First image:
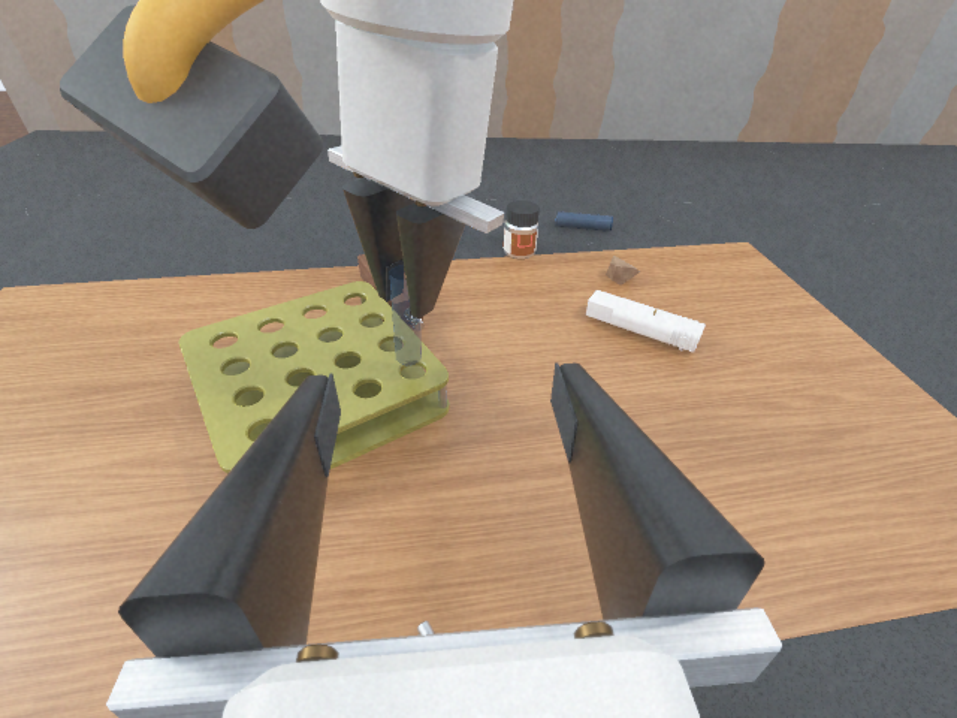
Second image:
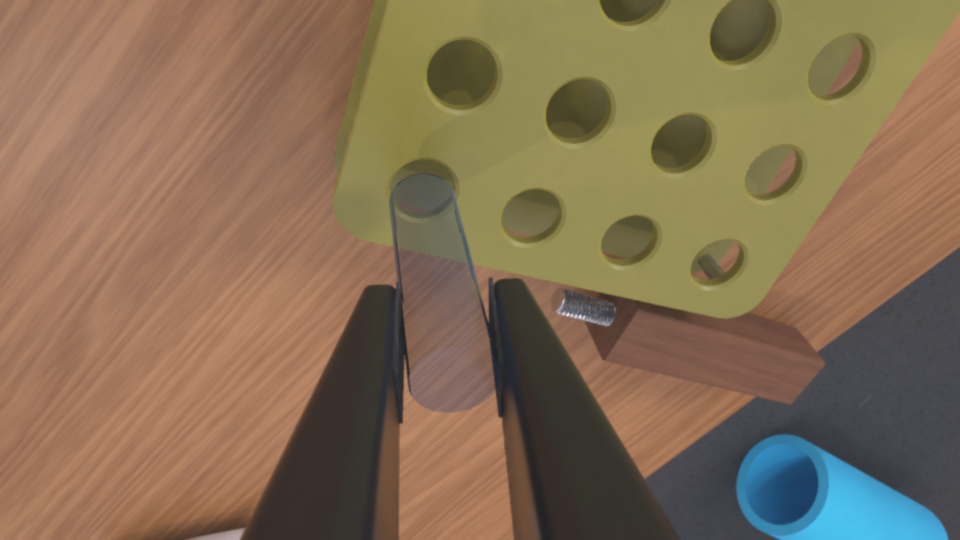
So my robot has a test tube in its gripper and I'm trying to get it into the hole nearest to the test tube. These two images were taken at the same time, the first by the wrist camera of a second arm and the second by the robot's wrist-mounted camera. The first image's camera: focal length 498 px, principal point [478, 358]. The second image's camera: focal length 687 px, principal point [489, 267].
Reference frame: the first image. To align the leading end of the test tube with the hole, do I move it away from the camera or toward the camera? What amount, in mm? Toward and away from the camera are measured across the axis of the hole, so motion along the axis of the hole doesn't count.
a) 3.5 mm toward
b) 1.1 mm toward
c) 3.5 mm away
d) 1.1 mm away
c
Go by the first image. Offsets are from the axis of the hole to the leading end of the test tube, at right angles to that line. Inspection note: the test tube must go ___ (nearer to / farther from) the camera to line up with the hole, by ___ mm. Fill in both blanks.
Farther from, 3.5 mm
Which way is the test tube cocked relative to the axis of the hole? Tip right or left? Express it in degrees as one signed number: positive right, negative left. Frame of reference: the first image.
-2
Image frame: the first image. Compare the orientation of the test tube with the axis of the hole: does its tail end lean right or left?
right
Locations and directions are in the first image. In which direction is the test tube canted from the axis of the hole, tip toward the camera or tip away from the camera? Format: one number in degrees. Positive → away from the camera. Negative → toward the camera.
-2
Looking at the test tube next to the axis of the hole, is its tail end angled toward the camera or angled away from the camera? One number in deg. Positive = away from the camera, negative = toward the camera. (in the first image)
2
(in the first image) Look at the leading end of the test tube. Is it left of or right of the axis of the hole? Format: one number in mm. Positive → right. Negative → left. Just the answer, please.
-2.0
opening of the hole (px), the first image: [413, 369]
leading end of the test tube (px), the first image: [408, 358]
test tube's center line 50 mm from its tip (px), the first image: [404, 278]
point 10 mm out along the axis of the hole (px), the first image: [412, 355]
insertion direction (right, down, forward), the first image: [-0.02, 0.76, 0.65]
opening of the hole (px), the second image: [423, 191]
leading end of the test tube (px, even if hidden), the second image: [422, 200]
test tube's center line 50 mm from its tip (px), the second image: [452, 364]
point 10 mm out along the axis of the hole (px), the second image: [427, 212]
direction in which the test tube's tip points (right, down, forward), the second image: [-0.17, -0.59, 0.79]
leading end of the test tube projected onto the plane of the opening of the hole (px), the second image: [417, 176]
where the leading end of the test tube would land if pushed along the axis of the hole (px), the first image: [410, 373]
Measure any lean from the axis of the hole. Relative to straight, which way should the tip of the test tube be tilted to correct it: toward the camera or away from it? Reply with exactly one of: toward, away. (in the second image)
away
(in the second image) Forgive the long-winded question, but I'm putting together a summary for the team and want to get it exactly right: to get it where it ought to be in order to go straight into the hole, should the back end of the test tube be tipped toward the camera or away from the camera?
Toward
